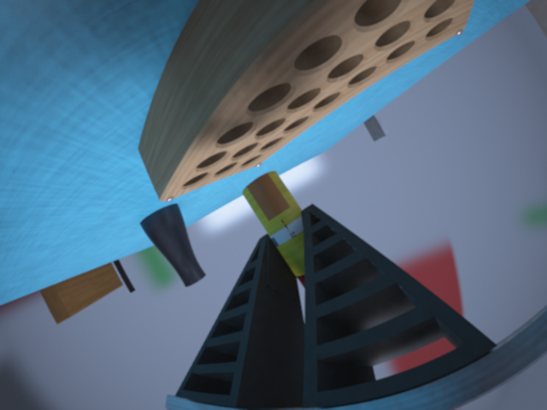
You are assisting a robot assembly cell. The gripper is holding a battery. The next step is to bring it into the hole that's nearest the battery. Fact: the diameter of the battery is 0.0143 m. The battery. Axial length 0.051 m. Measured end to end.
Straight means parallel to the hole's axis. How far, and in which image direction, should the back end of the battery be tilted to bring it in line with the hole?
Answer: 4° to the left
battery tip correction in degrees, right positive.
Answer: 4
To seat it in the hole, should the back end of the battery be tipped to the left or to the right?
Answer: left
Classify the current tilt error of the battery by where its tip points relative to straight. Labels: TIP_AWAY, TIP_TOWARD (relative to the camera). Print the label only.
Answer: TIP_AWAY
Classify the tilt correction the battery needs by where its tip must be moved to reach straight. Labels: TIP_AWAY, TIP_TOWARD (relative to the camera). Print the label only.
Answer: TIP_TOWARD
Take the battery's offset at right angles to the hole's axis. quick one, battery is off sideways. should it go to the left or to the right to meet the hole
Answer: to the right
